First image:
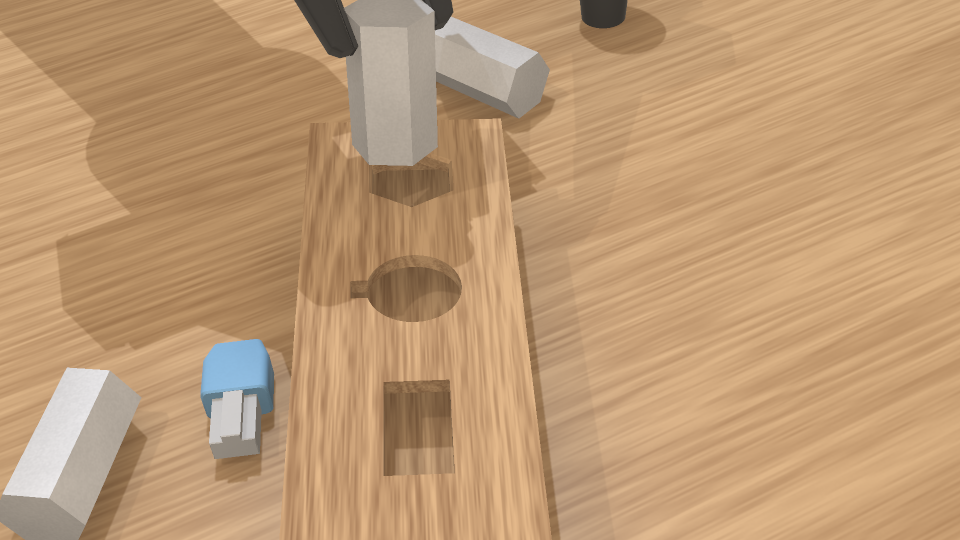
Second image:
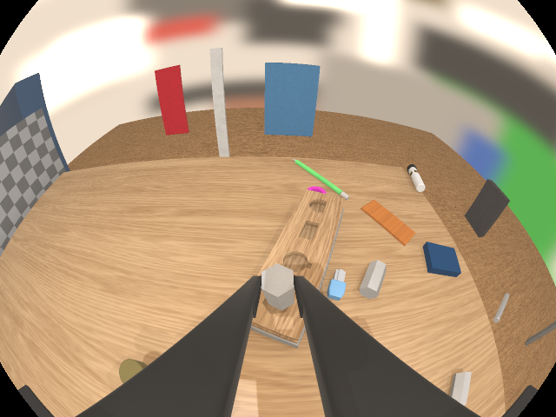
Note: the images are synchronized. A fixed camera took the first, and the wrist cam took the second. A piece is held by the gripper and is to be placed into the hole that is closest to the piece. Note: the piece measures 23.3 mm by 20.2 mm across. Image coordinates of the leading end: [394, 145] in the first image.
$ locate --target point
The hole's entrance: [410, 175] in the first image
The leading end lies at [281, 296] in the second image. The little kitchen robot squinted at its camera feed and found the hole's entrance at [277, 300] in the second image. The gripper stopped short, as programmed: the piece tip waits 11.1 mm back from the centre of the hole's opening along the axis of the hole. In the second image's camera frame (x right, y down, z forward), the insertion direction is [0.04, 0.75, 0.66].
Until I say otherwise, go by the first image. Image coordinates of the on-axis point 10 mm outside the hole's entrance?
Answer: [410, 147]
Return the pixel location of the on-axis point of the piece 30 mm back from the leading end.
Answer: [389, 44]
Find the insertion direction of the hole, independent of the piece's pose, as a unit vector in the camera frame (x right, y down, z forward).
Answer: [-0.01, 0.73, 0.69]
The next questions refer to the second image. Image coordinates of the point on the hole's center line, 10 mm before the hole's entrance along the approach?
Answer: [276, 296]
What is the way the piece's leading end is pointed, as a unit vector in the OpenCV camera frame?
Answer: [0.08, 0.67, 0.74]
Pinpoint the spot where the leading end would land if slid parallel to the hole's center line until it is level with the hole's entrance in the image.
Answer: [281, 301]
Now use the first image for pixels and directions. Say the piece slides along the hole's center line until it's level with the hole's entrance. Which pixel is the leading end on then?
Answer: [396, 177]
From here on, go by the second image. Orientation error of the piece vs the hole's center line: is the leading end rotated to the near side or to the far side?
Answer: Far side
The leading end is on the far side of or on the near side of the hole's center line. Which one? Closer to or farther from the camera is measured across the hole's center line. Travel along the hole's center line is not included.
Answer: Near side
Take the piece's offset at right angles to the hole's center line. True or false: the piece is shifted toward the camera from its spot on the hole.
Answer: True
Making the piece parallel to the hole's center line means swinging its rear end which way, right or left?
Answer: Right
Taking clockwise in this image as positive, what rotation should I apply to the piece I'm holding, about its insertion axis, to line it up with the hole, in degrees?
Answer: +24°
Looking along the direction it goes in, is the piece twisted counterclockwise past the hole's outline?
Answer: Yes.
